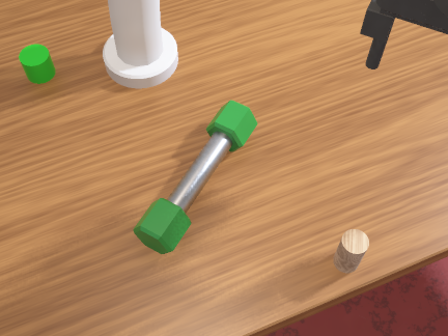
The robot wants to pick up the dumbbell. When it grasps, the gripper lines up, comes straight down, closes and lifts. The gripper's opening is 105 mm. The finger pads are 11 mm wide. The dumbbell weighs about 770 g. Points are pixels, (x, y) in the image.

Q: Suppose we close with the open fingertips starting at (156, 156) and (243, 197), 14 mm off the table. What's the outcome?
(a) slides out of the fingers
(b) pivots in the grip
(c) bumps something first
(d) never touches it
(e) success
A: e
